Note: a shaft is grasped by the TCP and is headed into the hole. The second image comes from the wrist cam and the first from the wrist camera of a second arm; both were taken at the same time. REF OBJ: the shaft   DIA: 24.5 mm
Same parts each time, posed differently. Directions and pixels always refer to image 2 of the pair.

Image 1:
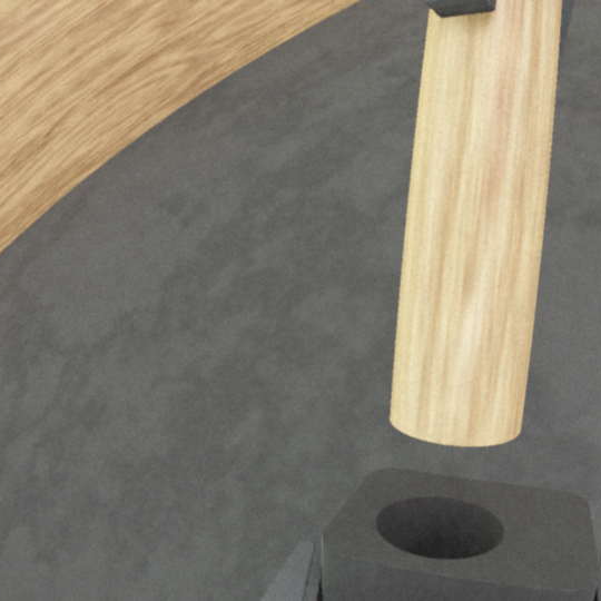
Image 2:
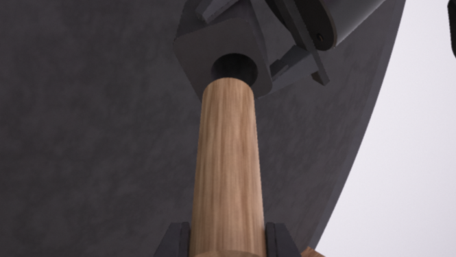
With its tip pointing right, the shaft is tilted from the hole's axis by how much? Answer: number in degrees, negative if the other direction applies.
0
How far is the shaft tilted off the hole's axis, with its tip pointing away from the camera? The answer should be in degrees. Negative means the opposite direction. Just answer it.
0
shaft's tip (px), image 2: (228, 98)
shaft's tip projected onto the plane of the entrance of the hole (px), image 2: (228, 74)
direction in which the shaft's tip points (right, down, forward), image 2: [0.00, -0.56, 0.83]

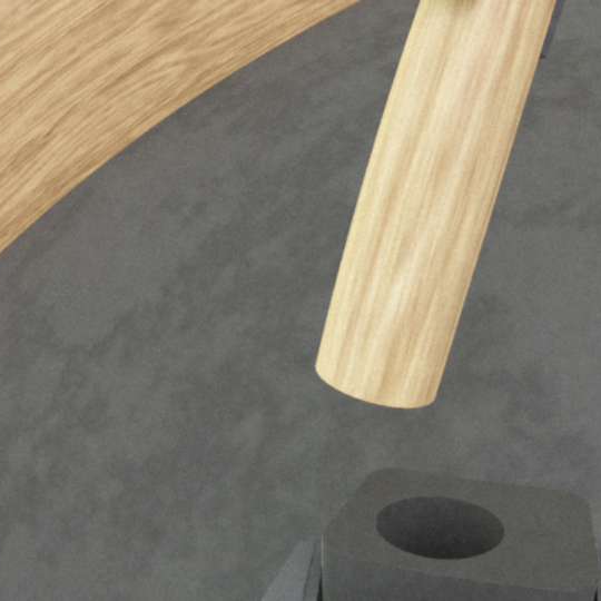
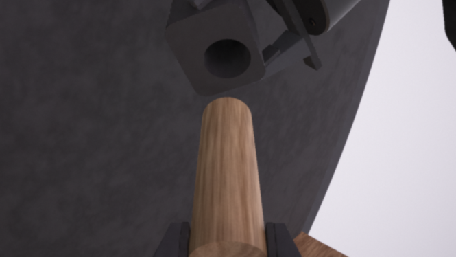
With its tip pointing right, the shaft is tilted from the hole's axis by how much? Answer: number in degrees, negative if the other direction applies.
1
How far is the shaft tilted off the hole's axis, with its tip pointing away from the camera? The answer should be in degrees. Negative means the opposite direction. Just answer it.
12
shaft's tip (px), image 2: (226, 118)
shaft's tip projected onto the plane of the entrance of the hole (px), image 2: (225, 86)
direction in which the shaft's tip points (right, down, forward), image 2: [-0.01, -0.42, 0.91]

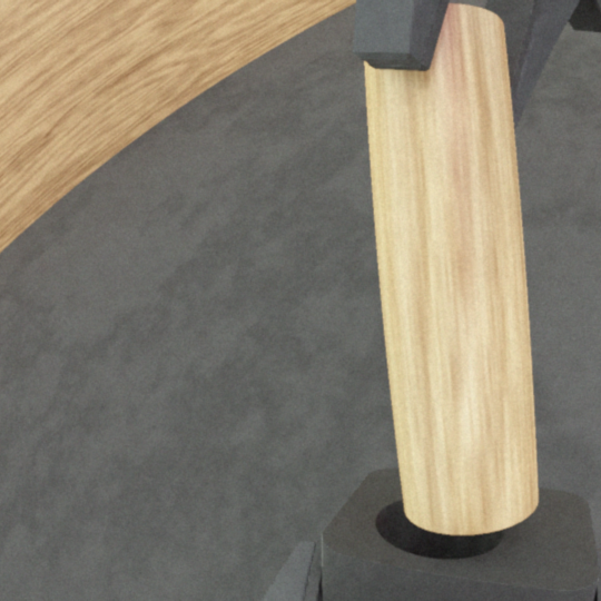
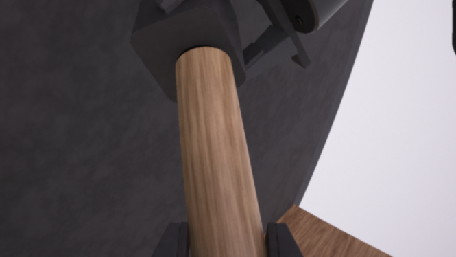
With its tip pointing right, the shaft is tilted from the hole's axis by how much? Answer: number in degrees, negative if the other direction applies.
-5
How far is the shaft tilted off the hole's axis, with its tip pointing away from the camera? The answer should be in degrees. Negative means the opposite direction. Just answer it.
-9
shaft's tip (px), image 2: (203, 66)
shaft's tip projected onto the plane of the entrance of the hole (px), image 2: (203, 55)
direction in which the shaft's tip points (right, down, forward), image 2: [-0.14, -0.77, 0.62]

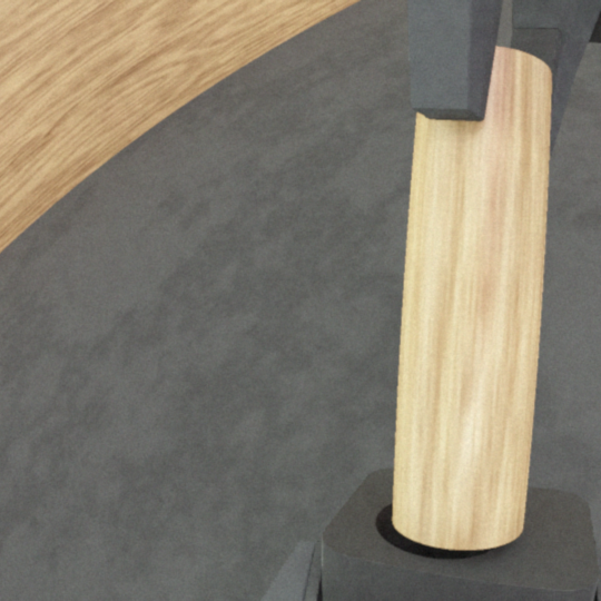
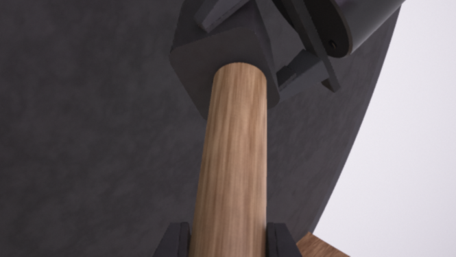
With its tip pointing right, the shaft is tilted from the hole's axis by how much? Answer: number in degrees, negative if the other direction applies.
4
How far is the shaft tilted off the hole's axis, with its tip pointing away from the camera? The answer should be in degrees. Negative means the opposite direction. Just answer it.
-4
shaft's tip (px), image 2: (239, 82)
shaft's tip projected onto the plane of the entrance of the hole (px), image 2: (239, 79)
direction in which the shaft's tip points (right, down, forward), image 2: [0.07, -0.67, 0.74]

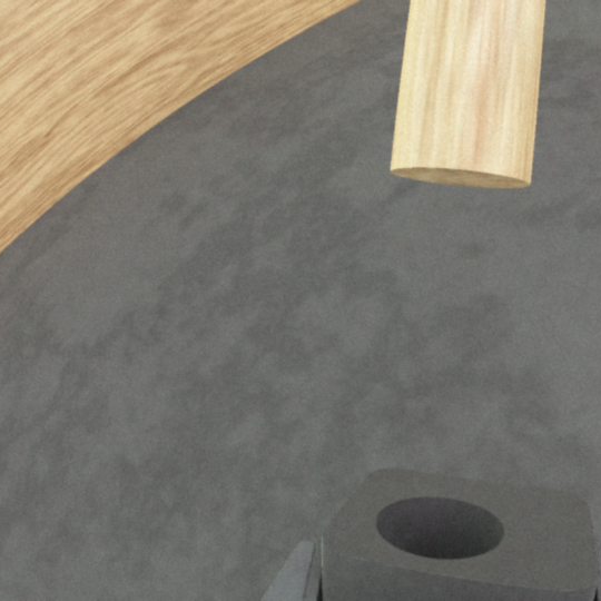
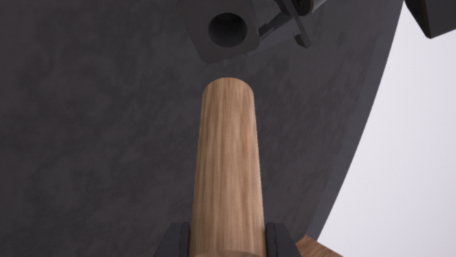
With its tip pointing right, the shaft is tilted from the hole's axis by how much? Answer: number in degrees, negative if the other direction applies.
0
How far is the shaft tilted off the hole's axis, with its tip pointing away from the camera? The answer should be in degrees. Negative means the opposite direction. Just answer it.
0
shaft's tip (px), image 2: (228, 98)
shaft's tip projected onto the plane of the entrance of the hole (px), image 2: (228, 33)
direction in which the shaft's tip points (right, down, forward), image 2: [0.00, -0.56, 0.83]
